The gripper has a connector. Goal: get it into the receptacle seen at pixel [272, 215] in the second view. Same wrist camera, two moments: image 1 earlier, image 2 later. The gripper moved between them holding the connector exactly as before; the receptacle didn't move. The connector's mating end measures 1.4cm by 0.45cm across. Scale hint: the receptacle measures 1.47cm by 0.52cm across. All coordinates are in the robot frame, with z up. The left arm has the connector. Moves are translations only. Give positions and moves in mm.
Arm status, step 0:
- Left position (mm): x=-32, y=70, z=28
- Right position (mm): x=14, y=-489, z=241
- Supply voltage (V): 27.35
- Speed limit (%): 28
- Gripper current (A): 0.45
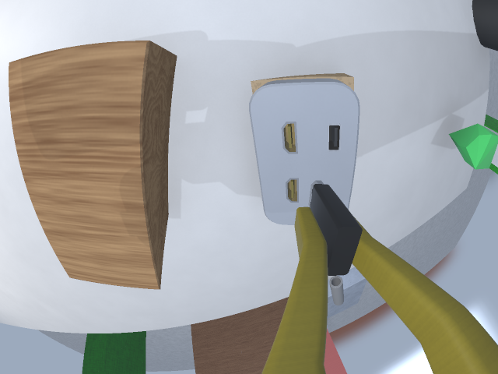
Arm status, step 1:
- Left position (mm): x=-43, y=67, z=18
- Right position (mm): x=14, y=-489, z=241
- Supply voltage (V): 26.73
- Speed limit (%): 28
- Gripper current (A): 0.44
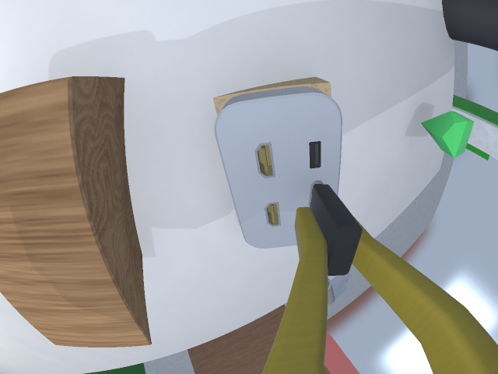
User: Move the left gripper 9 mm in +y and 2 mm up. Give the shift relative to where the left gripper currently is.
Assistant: x=0, y=9, z=2
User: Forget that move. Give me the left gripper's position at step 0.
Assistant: x=-32, y=70, z=28
